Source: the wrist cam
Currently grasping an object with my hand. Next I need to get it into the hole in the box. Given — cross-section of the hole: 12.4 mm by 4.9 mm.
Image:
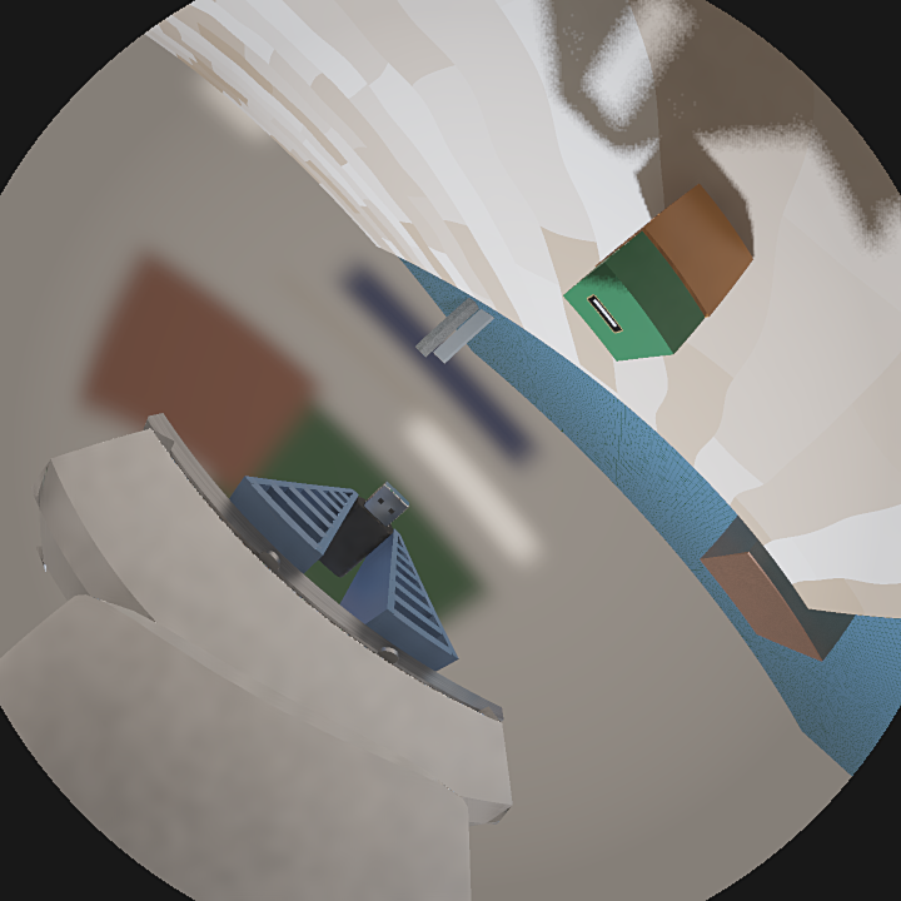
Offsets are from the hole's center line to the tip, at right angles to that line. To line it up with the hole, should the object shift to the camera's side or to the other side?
the camera's side
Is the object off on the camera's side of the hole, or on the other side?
the other side
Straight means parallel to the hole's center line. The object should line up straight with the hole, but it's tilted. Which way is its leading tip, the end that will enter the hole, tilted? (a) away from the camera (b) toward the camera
a
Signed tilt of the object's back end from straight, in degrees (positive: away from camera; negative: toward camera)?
-2°
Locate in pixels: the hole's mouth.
[604, 314]
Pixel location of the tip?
[397, 493]
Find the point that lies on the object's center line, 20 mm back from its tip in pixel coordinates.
[361, 527]
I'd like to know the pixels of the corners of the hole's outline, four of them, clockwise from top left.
[587, 299], [594, 294], [622, 330], [614, 332]
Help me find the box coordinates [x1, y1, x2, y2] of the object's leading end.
[384, 480, 409, 507]
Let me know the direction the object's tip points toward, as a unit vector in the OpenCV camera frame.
[0.73, -0.68, -0.11]
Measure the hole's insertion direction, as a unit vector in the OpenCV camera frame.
[0.73, -0.67, -0.14]
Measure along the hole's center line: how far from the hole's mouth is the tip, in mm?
86 mm
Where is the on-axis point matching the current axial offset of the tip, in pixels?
[380, 521]
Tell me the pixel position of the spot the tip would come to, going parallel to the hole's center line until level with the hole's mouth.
[573, 330]
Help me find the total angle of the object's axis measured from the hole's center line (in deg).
2
